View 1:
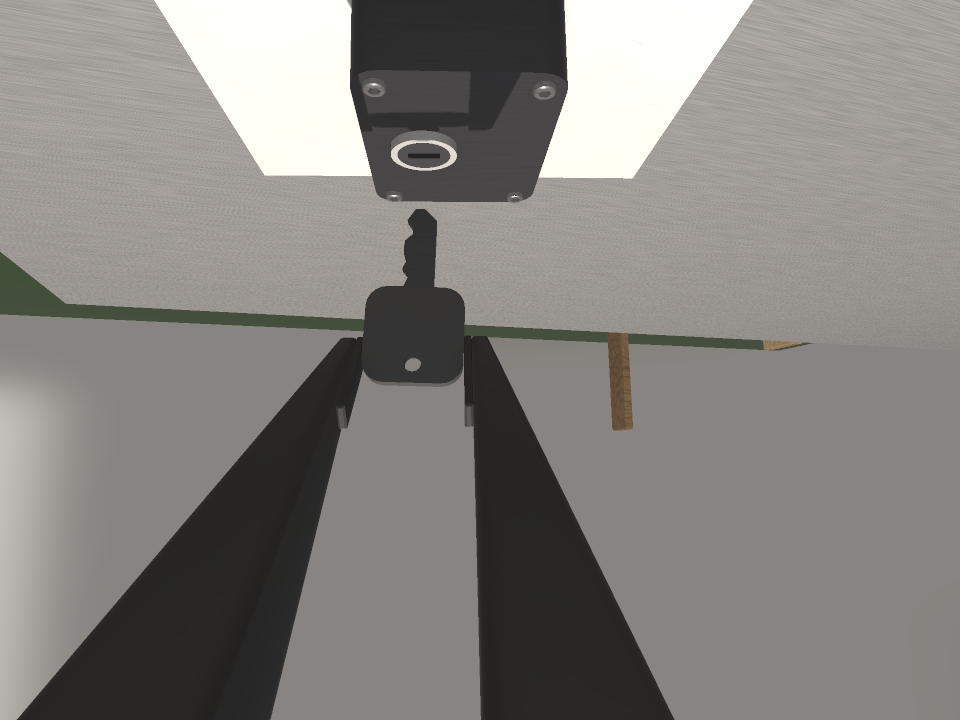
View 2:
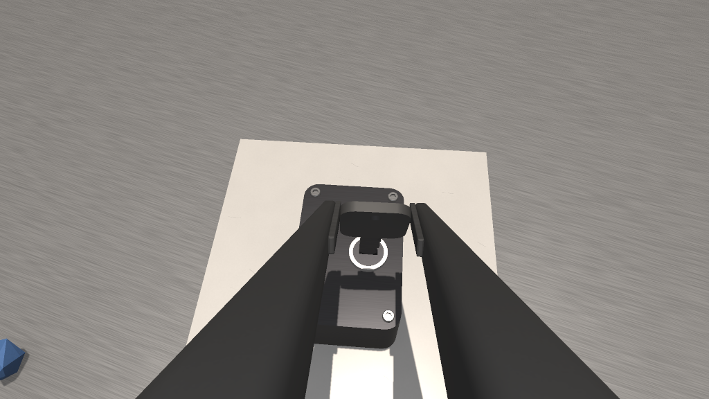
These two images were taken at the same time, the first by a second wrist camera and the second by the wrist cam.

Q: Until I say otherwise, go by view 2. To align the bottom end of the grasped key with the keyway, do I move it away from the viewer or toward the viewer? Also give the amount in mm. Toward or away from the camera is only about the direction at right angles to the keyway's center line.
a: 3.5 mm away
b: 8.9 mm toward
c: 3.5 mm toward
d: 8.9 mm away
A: d
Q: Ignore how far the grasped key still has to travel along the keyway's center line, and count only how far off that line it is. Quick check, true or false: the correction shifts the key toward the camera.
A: False
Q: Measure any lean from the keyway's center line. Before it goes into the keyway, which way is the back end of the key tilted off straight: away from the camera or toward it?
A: The back end is tilted 6° toward the camera.
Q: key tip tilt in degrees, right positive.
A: -3
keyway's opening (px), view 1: (423, 155)
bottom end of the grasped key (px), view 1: (421, 211)
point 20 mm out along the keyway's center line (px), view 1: (424, 227)
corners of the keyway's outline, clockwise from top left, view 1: (407, 153), (439, 153), (439, 158), (408, 158)
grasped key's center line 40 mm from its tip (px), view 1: (412, 368)
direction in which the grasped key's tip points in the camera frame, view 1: [0.03, -0.96, 0.27]
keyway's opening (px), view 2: (368, 251)
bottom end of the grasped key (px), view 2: (368, 251)
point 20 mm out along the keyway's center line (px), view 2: (369, 230)
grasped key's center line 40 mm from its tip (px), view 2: (375, 211)
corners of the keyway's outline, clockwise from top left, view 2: (359, 248), (377, 249), (377, 255), (358, 253)
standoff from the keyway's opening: 19.2 mm
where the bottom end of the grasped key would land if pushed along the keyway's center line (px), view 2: (368, 269)
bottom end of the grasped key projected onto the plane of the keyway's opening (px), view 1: (421, 139)
